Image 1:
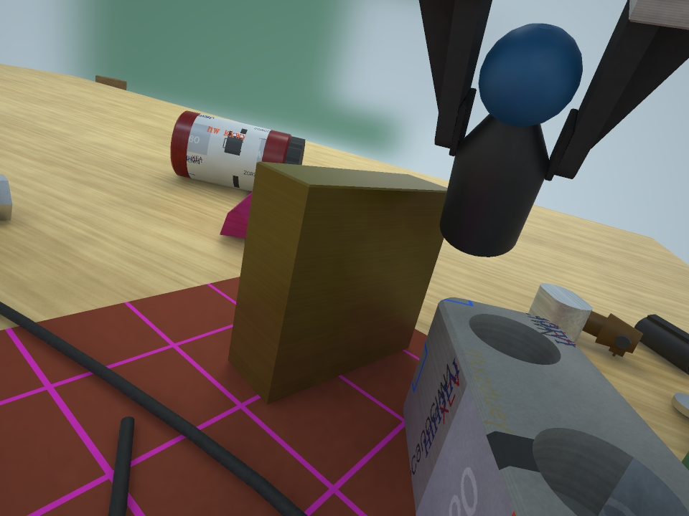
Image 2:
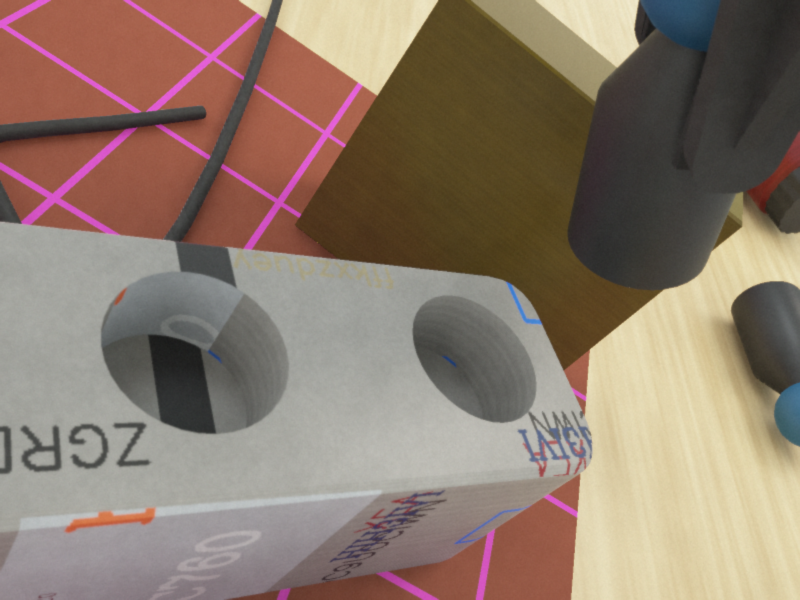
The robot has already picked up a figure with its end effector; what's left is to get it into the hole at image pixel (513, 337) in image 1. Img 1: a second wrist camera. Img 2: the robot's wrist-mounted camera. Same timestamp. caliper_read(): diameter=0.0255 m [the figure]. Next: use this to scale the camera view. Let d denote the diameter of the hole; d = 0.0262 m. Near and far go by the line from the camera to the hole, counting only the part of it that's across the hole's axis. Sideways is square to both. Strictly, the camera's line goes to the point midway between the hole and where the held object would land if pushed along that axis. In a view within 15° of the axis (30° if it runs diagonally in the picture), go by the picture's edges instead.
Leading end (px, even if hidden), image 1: [477, 230]
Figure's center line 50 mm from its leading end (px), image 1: [526, 82]
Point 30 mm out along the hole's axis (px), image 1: [553, 241]
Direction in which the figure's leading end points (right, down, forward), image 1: [0.01, 0.67, 0.74]
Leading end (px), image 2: [636, 241]
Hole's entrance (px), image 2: [476, 356]
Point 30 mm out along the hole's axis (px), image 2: [590, 250]
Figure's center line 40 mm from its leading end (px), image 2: [700, 40]
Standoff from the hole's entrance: 22.7 mm
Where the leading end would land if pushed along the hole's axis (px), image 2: [558, 311]
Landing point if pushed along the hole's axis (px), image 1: [456, 290]
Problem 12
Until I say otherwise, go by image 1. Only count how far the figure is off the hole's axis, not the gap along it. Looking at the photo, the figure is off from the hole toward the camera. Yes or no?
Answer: No
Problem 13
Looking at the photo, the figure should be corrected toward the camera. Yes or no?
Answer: Yes
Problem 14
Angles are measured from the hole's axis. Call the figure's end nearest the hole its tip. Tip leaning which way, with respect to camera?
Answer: Away from the camera.
